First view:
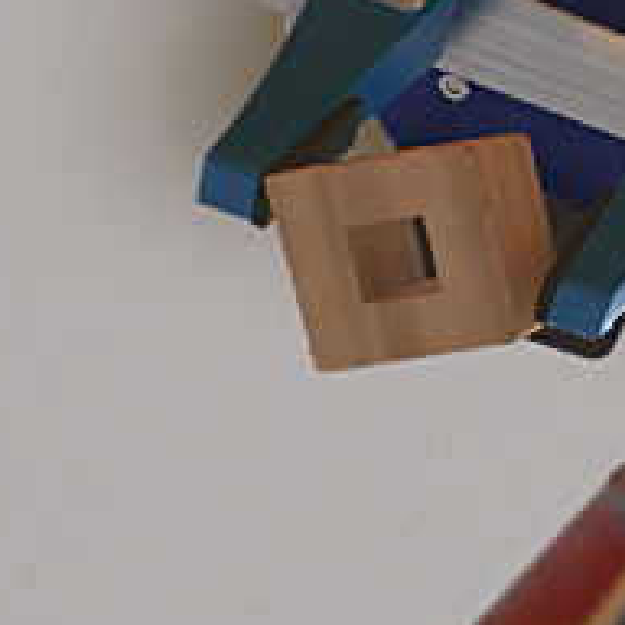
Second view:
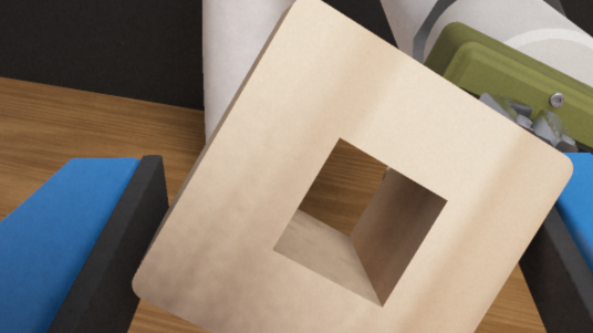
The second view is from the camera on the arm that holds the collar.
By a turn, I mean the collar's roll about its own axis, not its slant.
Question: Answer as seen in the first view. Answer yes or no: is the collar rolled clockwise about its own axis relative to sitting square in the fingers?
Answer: no

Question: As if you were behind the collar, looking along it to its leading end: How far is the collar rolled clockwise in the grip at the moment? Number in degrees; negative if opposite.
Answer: 31.7

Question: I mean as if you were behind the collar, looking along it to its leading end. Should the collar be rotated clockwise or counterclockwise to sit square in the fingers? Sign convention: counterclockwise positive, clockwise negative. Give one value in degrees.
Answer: 31.7

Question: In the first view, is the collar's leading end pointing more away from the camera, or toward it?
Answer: toward
